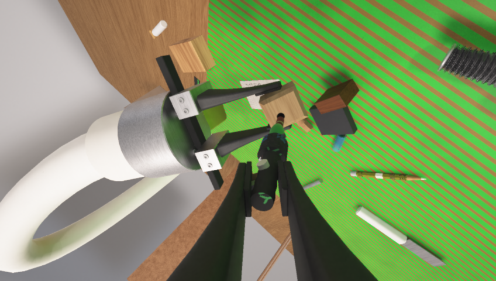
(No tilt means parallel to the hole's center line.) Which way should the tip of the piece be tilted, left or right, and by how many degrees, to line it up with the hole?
Left, 7 degrees

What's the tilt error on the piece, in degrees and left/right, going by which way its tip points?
7° right

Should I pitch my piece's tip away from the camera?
Yes.

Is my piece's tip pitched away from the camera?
No.

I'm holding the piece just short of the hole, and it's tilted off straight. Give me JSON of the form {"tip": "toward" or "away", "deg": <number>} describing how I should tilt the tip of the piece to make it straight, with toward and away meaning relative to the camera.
{"tip": "away", "deg": 2}

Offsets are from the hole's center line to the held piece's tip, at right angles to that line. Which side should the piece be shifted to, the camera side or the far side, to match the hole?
The far side, 3.1 mm.

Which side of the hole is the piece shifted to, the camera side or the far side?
The camera side, 3.1 mm.
